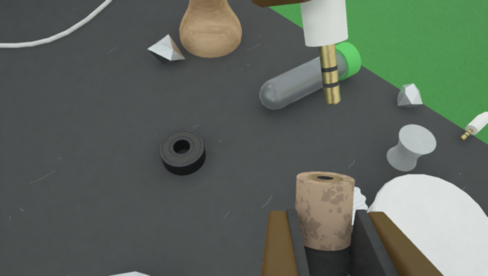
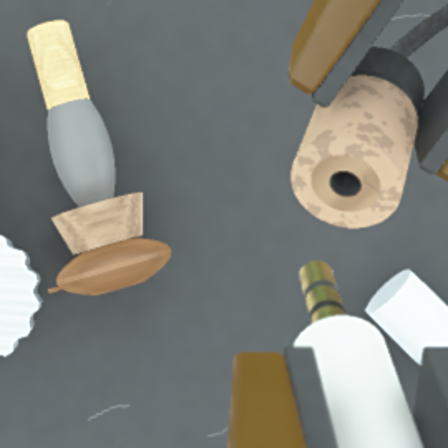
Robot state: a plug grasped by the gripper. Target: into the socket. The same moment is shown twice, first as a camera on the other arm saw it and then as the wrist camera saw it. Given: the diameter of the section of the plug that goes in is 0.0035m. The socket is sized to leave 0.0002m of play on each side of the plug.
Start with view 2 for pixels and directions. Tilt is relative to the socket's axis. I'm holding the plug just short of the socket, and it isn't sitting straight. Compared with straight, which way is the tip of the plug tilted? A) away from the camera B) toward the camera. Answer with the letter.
A

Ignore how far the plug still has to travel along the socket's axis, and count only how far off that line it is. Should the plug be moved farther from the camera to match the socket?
Yes

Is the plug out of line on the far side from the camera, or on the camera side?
On the camera side, 1.1 mm.

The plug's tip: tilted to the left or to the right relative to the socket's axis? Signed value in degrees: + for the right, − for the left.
-18

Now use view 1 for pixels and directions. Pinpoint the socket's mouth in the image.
(325, 177)

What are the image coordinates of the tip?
(332, 102)

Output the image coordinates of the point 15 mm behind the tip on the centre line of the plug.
(325, 36)

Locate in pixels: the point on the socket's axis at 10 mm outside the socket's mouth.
(327, 136)

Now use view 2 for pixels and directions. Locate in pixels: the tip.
(315, 271)

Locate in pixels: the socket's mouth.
(345, 183)

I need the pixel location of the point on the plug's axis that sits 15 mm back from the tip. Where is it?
(340, 361)

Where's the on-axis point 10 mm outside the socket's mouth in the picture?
(329, 234)

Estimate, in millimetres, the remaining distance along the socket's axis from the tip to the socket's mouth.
17.9 mm

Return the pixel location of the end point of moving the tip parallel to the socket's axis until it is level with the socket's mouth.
(345, 176)

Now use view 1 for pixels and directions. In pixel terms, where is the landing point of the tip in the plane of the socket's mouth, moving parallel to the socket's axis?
(328, 179)

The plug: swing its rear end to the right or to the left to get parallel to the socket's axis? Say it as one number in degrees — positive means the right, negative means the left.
8

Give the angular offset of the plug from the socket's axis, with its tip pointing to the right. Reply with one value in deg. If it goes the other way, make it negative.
8

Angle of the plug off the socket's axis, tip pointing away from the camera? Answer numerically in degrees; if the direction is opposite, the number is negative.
20

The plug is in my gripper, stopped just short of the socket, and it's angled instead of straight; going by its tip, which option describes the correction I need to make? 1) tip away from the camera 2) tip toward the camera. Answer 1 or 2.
2
